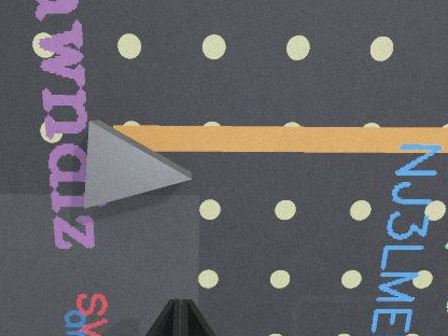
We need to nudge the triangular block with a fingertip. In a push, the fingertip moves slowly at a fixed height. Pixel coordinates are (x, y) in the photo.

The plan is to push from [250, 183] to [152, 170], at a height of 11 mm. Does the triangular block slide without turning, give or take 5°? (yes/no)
yes
